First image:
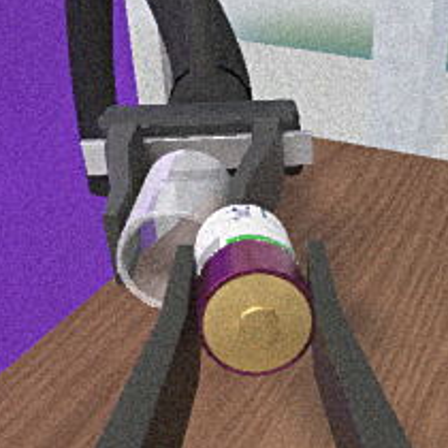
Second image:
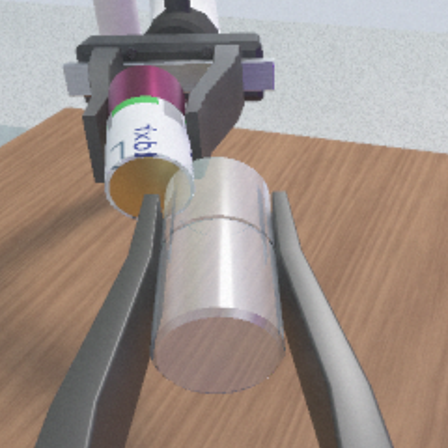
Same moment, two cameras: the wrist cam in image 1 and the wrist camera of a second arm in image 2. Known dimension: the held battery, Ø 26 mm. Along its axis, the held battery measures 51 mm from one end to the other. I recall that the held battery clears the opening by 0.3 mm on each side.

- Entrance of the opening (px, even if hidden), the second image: (218, 200)
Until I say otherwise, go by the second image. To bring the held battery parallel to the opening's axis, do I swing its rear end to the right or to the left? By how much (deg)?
Right, 6°
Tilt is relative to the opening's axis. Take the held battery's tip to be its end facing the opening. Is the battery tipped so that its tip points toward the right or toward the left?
Its tip points toward the right.
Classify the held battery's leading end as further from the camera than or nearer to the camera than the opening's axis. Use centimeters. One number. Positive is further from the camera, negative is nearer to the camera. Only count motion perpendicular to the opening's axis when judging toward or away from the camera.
-0.06
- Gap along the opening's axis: 0.14 cm
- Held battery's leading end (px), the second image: (150, 189)
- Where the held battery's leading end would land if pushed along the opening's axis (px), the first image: (243, 247)
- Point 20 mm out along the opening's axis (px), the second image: (218, 163)
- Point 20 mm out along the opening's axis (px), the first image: (165, 295)
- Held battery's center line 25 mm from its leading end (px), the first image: (249, 282)
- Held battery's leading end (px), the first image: (243, 249)
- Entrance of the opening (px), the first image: (173, 263)
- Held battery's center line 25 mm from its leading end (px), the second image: (148, 140)
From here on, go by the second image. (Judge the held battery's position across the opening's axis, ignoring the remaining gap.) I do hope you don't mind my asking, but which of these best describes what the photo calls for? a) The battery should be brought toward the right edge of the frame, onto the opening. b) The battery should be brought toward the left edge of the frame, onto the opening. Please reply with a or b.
a
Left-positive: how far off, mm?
20.0 mm
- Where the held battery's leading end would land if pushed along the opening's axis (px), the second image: (150, 192)
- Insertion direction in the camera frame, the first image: [-0.13, -0.51, 0.85]
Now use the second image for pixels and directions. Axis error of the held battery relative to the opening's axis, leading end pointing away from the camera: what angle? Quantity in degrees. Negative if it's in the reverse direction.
3
